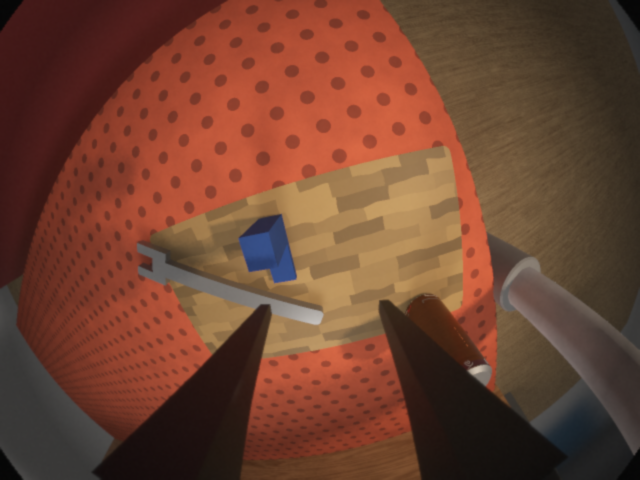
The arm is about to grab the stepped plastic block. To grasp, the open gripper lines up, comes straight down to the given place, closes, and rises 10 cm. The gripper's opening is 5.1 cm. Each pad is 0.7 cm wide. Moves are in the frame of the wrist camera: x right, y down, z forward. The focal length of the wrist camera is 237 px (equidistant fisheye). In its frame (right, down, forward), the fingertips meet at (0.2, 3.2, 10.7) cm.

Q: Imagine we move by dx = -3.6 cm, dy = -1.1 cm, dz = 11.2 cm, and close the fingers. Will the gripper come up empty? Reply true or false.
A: true

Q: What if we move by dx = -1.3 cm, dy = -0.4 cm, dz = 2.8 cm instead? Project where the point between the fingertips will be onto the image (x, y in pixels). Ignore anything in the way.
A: (302, 287)

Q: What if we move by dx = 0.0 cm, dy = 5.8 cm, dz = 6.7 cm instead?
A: (322, 352)

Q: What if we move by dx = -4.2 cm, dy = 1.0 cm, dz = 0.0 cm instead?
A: (240, 325)

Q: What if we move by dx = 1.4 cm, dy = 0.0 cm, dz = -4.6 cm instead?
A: (375, 350)

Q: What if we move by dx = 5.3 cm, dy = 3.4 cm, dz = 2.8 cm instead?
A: (406, 341)

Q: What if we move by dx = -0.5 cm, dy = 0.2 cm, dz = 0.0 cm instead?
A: (314, 311)

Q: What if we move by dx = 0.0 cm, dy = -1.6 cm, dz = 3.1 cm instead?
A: (323, 266)

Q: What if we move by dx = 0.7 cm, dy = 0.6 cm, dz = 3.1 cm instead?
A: (335, 302)
